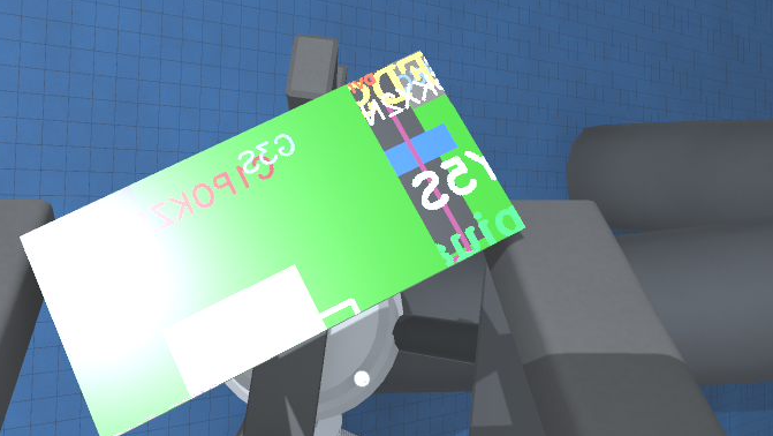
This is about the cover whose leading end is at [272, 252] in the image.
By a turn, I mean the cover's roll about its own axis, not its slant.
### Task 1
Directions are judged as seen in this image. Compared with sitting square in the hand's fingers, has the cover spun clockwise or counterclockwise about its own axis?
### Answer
Counterclockwise
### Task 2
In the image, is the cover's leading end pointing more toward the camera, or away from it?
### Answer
Away
